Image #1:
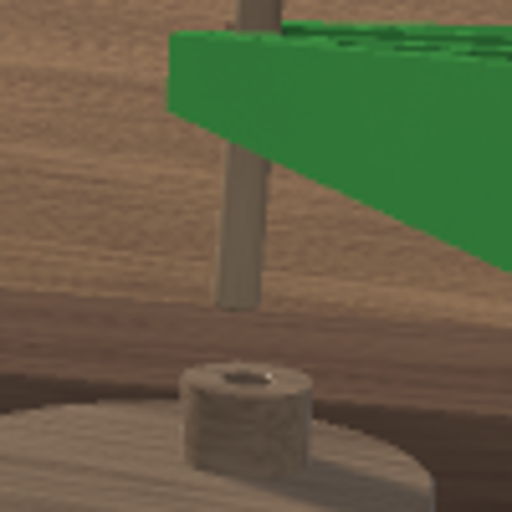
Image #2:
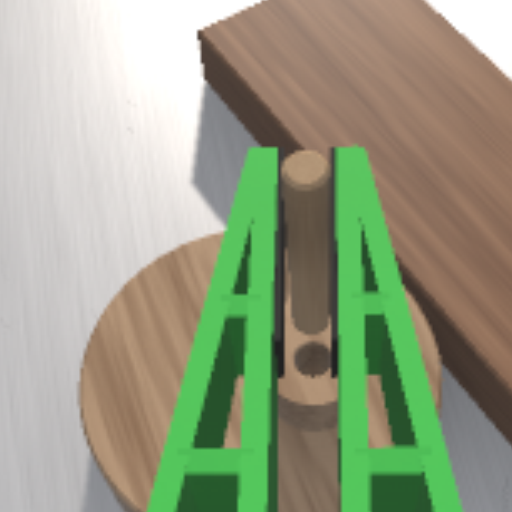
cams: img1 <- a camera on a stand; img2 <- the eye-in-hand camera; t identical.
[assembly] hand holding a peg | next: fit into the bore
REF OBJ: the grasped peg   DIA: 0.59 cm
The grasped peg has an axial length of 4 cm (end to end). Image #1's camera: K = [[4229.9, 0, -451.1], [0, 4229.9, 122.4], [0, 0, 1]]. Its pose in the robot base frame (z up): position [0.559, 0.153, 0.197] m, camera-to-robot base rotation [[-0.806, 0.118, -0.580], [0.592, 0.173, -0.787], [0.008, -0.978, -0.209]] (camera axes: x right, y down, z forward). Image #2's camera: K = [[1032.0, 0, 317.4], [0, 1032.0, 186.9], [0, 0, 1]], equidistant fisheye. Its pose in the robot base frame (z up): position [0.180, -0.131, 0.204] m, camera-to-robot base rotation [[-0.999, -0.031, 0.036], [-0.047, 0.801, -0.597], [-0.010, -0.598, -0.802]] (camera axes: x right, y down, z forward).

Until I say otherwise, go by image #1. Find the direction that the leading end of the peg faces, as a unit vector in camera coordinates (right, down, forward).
[-0.03, 0.97, 0.24]
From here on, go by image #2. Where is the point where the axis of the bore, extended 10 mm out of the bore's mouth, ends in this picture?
[312, 329]
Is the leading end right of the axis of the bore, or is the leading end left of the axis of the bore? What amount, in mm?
Left, 0.1 mm
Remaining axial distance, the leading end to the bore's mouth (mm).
8.9 mm
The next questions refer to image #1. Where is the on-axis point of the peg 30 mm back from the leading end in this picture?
[253, 73]
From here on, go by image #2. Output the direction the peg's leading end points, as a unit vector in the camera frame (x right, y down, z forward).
[0.01, 0.56, 0.83]
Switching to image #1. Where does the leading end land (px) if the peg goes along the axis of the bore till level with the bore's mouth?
[232, 375]
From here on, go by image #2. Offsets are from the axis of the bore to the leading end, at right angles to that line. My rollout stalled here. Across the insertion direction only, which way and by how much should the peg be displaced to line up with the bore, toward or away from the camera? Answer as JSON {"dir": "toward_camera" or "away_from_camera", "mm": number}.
{"dir": "toward_camera", "mm": 2.4}
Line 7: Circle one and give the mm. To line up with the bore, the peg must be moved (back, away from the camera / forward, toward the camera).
Forward, toward the camera, 2.4 mm
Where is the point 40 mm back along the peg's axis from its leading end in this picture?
[305, 169]
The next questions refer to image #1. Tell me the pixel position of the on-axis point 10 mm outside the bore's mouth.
[251, 301]
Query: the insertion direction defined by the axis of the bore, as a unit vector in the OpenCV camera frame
[-0.01, 0.98, 0.21]
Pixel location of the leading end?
[235, 306]
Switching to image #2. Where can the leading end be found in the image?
[311, 319]
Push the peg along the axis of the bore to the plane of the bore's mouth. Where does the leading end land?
[312, 346]
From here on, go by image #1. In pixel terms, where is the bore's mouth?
[247, 379]
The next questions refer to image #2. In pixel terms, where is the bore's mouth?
[313, 359]
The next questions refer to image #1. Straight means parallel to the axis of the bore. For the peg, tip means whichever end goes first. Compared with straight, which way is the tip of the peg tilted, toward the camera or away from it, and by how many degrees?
Away from the camera, 2°
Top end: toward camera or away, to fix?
away
